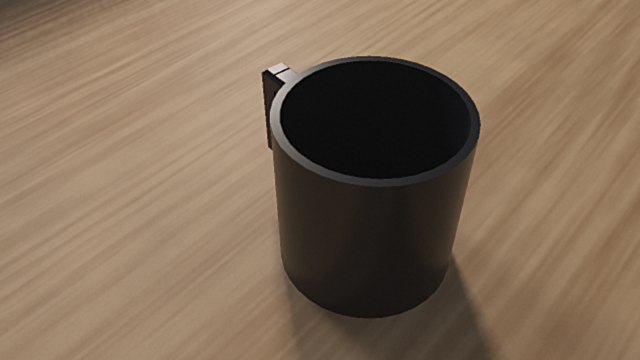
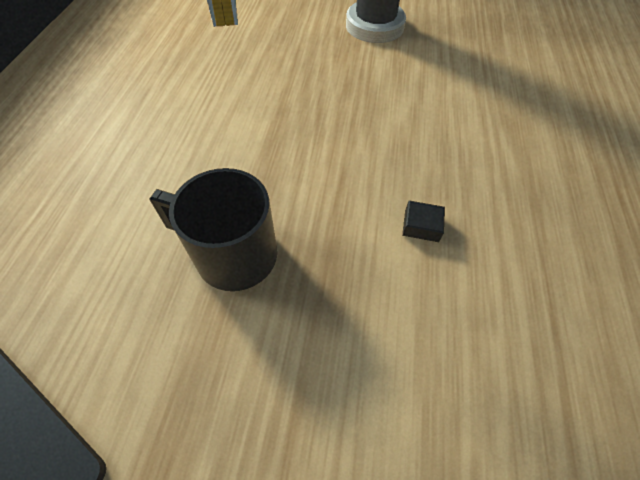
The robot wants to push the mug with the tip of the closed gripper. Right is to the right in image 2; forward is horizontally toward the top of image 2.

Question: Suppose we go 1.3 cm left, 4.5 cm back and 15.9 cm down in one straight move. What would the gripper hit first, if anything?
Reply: The mug
